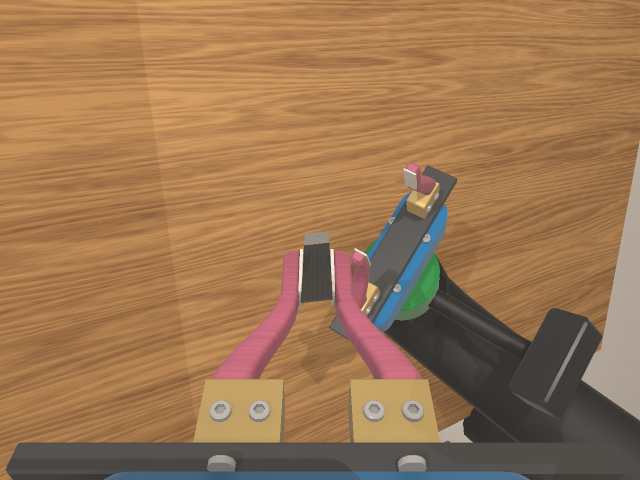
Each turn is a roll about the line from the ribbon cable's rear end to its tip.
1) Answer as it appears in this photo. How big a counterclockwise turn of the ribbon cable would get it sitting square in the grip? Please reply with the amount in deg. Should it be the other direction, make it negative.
-7
